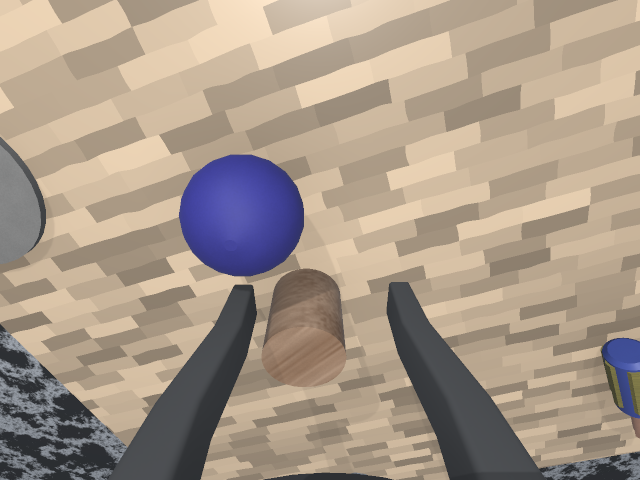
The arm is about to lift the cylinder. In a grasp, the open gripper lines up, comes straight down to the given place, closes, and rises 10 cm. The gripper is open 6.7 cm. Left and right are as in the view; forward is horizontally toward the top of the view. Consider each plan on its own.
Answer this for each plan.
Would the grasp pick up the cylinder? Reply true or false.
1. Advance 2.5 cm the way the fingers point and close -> false
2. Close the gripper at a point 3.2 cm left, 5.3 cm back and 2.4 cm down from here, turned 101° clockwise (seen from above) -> false
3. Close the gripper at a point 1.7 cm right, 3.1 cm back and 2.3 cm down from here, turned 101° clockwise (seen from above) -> false
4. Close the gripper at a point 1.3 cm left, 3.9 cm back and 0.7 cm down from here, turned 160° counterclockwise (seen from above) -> true
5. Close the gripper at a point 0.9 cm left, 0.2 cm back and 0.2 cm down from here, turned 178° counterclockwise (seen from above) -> false
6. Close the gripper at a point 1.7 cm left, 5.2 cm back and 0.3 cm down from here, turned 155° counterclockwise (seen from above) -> false
